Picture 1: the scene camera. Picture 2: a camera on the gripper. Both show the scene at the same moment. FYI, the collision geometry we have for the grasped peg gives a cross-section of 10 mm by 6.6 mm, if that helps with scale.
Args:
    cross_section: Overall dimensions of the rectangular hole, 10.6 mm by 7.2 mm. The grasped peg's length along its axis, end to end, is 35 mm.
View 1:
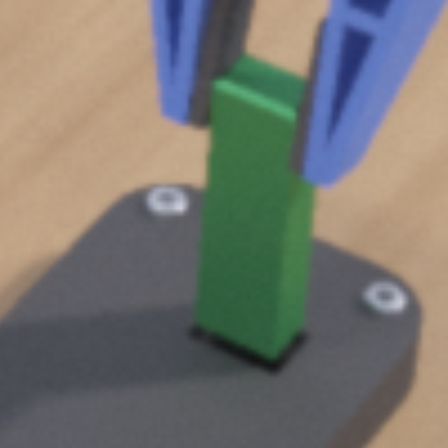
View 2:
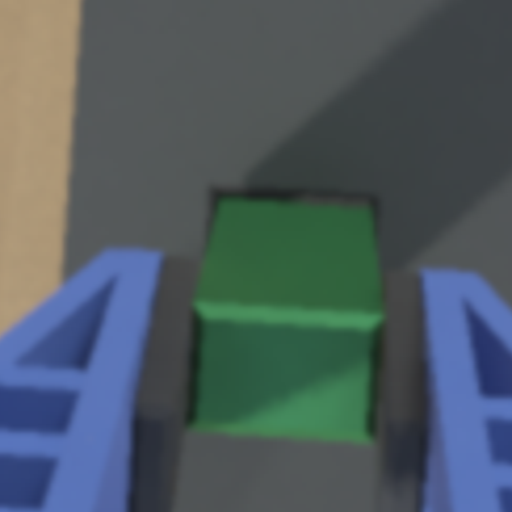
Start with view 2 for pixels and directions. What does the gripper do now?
It's lined up and straight, so guide it straight in.
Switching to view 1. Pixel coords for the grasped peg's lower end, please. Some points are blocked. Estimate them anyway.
(248, 327)
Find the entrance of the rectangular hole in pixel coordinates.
(248, 335)
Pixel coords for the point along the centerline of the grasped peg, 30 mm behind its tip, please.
(266, 120)
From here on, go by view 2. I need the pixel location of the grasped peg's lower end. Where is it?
(292, 252)
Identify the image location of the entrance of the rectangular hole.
(290, 249)
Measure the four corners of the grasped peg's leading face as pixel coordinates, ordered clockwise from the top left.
(230, 207), (360, 216), (355, 296), (224, 288)
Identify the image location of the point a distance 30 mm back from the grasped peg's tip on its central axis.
(285, 352)
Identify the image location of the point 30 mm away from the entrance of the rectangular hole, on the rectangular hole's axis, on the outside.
(283, 352)
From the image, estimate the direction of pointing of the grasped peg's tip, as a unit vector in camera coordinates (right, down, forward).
[0.00, 0.04, 1.00]
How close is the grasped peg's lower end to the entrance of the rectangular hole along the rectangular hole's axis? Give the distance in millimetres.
1 mm
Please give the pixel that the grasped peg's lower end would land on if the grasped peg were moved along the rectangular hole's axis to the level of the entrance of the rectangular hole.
(292, 249)
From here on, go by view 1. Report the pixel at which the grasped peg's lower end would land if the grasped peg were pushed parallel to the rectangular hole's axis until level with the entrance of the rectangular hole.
(247, 335)
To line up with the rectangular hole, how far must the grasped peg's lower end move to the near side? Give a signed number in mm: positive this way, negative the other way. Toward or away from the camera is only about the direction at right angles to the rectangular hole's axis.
0
